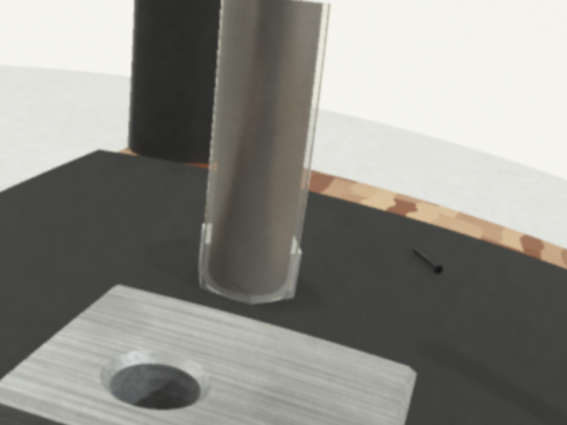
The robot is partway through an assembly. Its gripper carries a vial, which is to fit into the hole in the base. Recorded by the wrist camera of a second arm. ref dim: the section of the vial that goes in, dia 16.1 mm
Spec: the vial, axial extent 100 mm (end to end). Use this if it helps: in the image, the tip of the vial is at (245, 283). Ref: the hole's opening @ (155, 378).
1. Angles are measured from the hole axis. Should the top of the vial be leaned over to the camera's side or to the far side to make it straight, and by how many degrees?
To the far side, 2 degrees.
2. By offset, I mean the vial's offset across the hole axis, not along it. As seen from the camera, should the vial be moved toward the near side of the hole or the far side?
near
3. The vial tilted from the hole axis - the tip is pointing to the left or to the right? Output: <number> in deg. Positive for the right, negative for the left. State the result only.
1
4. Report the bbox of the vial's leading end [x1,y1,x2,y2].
[204, 266, 286, 302]
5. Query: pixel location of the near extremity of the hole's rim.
(150, 403)
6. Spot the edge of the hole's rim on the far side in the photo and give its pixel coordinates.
(160, 355)
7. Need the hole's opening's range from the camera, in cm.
13.2 cm
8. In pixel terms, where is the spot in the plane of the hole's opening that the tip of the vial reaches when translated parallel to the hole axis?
(232, 373)
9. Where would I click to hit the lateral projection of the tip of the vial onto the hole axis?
(163, 286)
